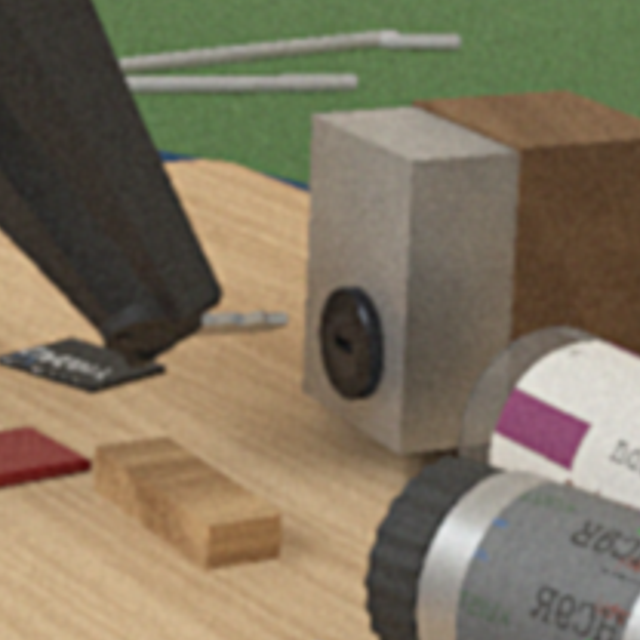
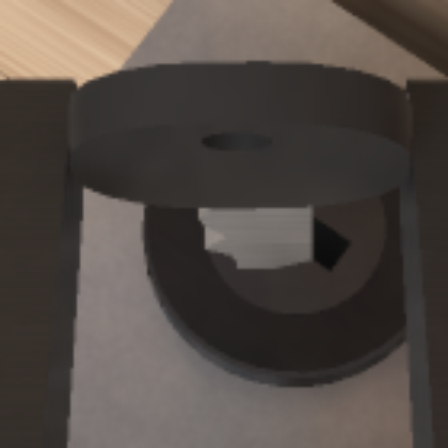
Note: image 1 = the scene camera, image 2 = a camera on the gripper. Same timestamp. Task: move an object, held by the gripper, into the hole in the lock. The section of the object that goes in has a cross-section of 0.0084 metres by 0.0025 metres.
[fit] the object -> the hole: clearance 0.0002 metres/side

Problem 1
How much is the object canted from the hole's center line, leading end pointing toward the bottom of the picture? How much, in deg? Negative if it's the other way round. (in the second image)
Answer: -2
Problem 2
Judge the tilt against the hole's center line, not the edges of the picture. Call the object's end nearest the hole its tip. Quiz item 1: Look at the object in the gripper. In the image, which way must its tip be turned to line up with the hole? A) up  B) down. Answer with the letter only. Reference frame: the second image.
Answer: B
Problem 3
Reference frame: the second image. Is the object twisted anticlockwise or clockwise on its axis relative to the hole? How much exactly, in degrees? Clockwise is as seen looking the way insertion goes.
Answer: Anticlockwise, 35 degrees
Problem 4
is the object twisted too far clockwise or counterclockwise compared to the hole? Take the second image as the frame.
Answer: counterclockwise
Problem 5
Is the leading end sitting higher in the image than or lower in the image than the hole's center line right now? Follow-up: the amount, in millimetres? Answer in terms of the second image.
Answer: Lower, 6 mm
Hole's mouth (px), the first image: [343, 344]
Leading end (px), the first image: [285, 319]
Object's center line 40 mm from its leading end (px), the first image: [110, 328]
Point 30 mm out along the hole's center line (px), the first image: [215, 358]
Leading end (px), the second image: [254, 252]
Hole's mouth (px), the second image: [295, 226]
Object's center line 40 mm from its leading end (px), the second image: [234, 96]
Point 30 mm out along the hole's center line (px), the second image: [302, 105]
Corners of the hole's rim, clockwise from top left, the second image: [260, 180], [351, 242], [330, 272], [239, 209]
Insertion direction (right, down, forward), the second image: [0.00, 0.34, 0.94]
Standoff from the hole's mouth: 14 mm
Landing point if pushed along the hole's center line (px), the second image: [255, 296]
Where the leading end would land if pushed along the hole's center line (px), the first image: [342, 313]
